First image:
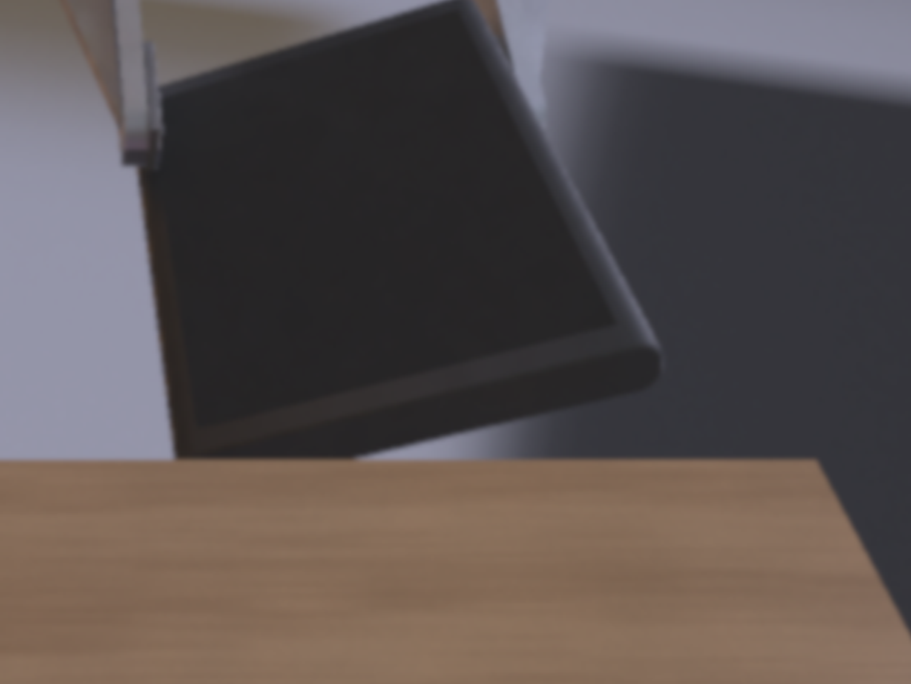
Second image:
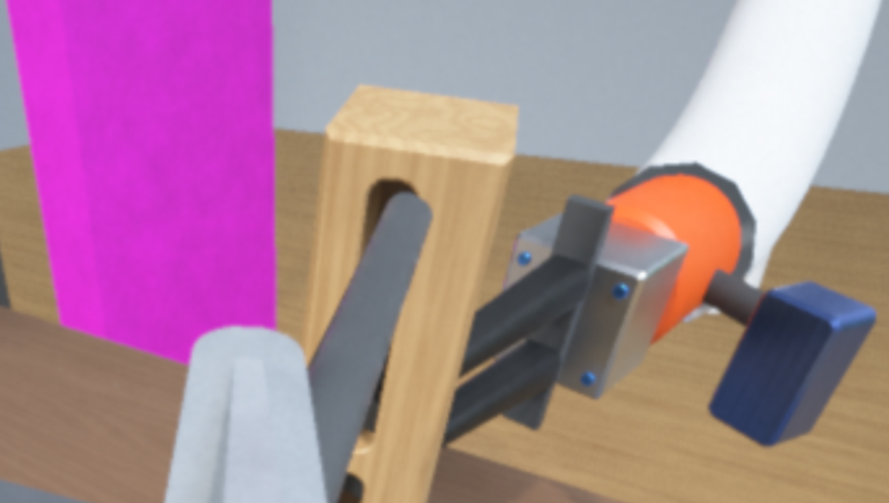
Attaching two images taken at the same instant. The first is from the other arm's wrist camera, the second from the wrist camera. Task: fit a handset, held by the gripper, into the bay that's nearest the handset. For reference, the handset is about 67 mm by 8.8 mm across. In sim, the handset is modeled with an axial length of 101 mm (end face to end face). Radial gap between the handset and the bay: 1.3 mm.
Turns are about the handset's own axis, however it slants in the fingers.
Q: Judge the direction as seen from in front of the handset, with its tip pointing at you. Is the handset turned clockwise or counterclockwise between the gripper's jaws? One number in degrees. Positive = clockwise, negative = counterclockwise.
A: -18
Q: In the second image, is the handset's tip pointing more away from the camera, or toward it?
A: away
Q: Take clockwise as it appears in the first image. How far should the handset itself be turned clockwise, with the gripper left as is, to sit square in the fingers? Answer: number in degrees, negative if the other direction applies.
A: 18
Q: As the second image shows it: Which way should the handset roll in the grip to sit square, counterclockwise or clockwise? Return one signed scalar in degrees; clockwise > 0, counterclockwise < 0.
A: -18
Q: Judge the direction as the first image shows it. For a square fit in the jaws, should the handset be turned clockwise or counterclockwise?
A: clockwise
